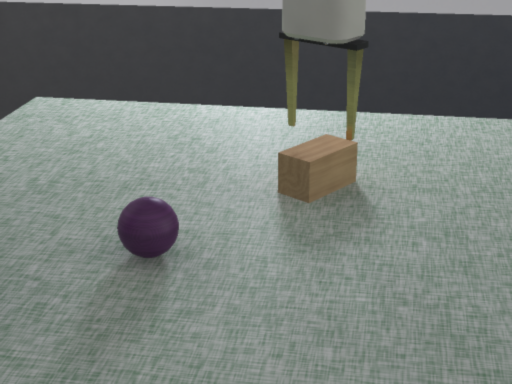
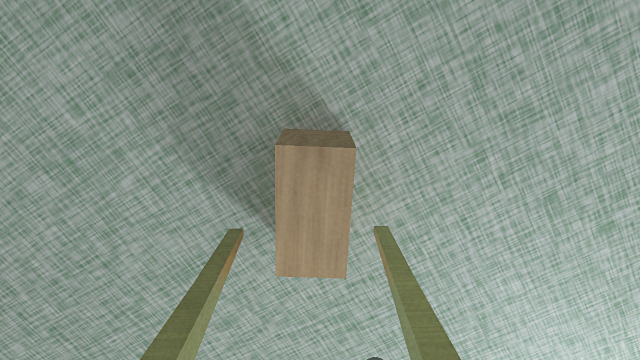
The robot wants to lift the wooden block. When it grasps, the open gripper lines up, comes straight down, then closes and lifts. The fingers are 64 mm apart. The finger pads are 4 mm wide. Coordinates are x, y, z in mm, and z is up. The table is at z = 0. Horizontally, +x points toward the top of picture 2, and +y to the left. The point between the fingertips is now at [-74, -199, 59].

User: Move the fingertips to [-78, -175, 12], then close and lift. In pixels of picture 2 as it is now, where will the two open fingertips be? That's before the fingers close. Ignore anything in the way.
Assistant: [221, 201] and [322, 199]

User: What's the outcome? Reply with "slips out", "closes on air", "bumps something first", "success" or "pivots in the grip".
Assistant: bumps something first
